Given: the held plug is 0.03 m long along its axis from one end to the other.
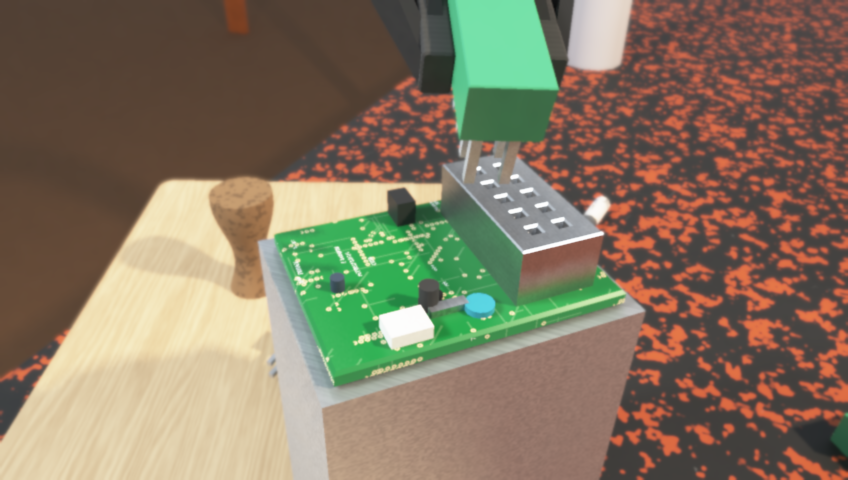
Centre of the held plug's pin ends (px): (477, 130)
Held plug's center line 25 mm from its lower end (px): (495, 41)
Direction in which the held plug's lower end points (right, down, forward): [-0.10, 0.60, 0.79]
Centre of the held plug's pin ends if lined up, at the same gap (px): (526, 114)
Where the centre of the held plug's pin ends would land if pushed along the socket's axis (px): (471, 214)
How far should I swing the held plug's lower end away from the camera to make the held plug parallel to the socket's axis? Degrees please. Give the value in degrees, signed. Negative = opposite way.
-17
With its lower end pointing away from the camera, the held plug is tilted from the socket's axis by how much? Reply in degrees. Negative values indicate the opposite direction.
17
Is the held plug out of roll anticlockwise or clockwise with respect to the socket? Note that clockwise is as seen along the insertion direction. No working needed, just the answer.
Clockwise
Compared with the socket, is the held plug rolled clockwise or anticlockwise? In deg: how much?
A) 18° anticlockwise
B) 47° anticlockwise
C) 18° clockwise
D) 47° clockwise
C
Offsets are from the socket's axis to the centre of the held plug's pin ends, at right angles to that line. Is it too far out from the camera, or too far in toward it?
Too far in toward the camera, 11 mm.
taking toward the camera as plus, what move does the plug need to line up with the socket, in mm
-11 mm
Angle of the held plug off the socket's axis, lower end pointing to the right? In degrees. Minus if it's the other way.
-6
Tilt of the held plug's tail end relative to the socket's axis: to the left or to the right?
Right
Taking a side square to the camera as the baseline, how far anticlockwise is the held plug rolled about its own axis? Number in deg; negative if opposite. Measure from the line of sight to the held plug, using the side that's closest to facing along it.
14
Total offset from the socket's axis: 16 mm
